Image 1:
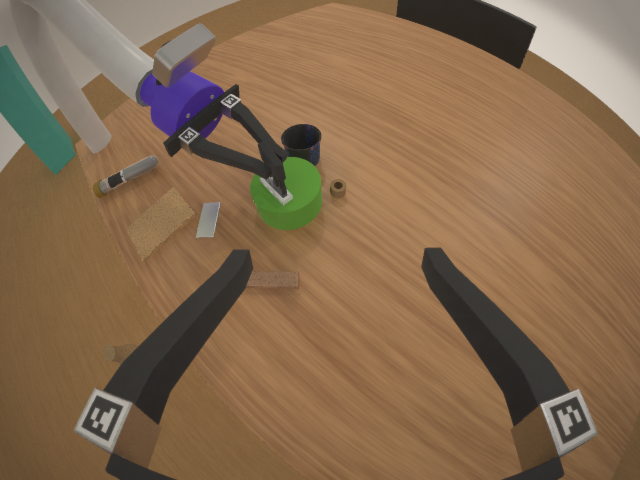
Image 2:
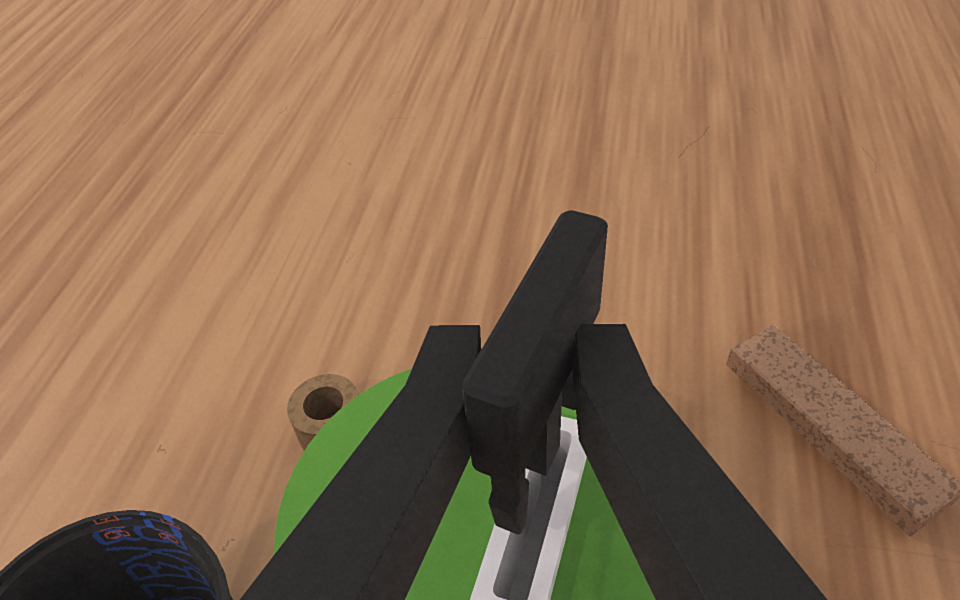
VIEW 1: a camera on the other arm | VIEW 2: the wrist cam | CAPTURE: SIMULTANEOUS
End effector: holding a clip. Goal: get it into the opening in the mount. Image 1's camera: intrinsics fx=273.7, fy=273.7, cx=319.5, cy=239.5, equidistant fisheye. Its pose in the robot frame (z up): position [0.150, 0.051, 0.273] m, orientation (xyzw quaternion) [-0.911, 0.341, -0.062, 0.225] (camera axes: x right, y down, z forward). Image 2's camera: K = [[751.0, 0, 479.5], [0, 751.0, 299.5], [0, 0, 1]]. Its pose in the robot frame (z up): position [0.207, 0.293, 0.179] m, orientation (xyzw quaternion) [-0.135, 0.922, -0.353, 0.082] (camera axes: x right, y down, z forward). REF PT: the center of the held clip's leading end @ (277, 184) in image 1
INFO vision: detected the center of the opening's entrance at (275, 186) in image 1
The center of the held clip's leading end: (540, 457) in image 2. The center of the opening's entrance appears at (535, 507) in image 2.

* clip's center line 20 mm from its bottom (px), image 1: (274, 171)
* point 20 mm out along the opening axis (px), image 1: (272, 174)
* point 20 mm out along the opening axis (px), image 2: (535, 454)
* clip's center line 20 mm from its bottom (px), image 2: (540, 397)
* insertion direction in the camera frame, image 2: [0.06, 0.67, 0.74]
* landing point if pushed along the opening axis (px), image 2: (540, 480)
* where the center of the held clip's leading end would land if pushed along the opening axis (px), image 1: (279, 189)
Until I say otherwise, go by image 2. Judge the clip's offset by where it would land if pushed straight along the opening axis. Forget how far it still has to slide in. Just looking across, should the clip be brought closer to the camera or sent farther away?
closer
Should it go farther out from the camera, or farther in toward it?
Farther in toward the camera, 5.9 mm.
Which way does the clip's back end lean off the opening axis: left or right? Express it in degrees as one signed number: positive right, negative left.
0
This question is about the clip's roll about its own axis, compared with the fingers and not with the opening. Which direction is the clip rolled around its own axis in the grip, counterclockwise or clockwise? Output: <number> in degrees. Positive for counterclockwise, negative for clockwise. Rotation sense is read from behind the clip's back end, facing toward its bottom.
-23
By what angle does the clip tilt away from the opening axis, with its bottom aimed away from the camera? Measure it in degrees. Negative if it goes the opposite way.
0
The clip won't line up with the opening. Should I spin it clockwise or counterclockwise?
Spin it 7° counterclockwise.
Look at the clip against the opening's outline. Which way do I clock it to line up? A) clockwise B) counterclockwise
B
